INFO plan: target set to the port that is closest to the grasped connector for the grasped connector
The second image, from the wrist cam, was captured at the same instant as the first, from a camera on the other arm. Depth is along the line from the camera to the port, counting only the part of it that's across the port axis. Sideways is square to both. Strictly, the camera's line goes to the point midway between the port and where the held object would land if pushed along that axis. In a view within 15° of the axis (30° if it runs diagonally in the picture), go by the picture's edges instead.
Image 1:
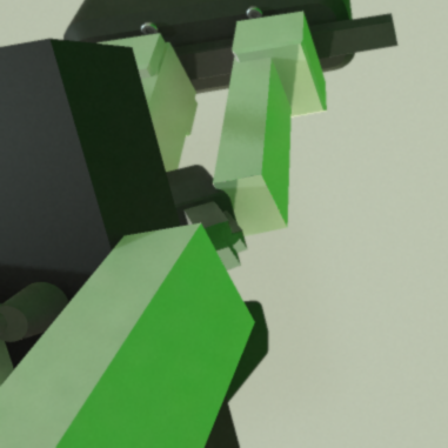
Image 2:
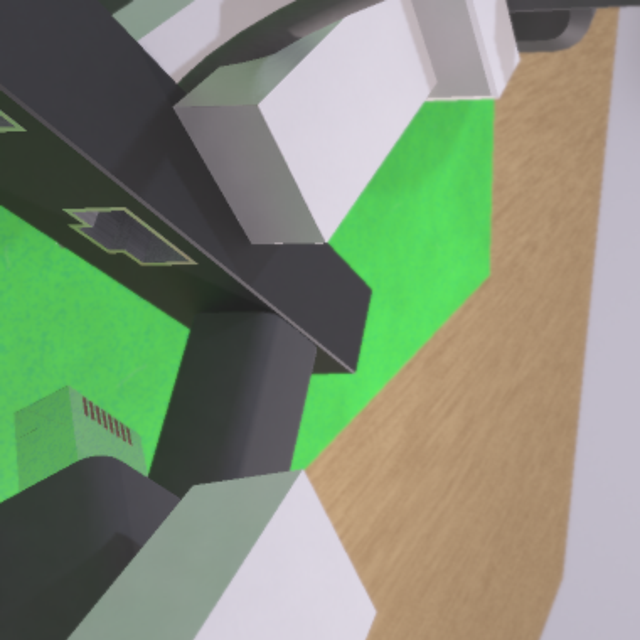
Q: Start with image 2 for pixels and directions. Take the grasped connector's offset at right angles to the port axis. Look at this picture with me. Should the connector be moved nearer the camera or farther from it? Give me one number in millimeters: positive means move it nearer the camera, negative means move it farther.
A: +6.6 mm
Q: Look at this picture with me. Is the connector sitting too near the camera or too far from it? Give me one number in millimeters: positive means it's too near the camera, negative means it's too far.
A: -6.6 mm
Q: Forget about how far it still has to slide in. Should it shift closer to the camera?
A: Yes
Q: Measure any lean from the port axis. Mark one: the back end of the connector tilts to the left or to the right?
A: right
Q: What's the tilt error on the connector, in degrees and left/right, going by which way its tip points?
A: 13° left
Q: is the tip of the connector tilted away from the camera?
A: yes
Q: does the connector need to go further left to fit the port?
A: yes
